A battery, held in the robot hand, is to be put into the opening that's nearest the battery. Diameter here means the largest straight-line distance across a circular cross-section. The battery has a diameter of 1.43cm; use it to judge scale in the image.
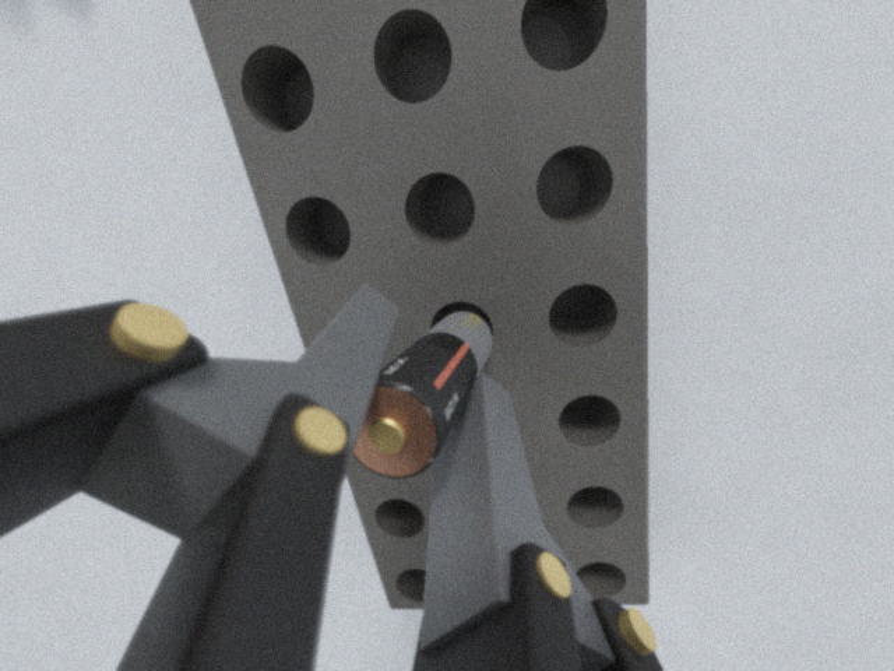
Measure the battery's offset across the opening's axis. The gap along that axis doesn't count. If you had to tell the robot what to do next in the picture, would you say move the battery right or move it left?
I'd say move it left.
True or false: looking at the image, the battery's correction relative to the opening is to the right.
False
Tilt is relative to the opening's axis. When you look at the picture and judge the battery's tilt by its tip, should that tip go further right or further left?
The tip should go further left.
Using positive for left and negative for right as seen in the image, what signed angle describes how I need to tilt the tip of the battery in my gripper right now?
8°
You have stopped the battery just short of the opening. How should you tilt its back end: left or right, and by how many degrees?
Right, 8°
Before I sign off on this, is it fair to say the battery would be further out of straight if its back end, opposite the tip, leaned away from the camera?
No
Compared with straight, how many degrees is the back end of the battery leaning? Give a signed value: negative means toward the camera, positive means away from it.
-6°
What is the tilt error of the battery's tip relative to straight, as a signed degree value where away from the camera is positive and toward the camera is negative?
+6°
